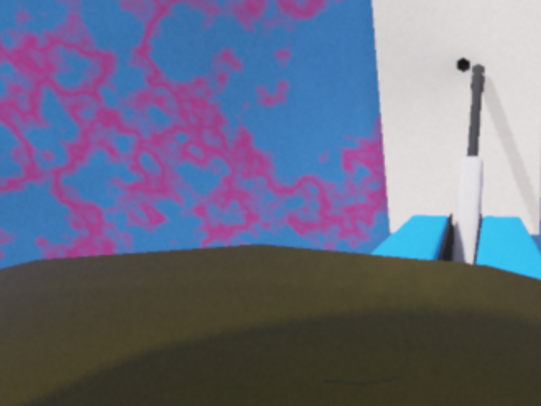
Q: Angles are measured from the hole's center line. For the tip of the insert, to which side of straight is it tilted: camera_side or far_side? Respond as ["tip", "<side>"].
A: ["tip", "camera_side"]
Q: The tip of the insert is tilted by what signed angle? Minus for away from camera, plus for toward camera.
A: +15°
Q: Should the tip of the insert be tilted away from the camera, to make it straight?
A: Yes
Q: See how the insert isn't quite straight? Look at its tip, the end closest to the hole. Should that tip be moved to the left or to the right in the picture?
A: Right
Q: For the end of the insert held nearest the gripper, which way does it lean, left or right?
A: right
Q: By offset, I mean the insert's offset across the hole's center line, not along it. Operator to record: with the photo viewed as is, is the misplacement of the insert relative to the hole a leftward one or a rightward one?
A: Rightward
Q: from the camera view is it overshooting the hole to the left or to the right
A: to the right
